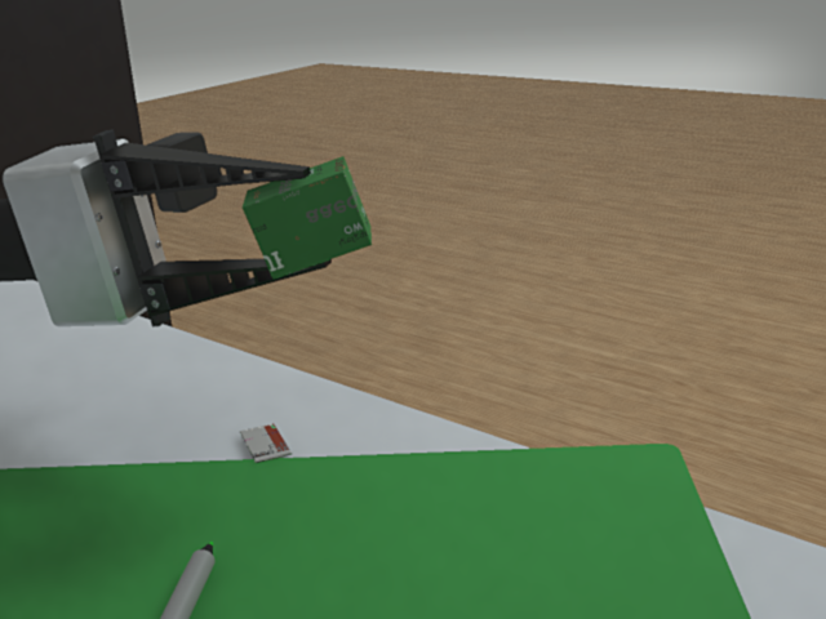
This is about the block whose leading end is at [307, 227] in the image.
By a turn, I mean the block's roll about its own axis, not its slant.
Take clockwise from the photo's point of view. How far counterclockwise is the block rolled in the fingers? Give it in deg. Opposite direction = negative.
8.3
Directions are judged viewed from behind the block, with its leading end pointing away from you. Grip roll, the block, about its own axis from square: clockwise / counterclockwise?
clockwise
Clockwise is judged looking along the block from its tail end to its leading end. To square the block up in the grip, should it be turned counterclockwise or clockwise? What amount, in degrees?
counterclockwise, 8.3°
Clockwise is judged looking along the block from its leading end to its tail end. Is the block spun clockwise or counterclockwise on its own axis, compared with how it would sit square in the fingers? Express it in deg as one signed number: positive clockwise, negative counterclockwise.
-8.3
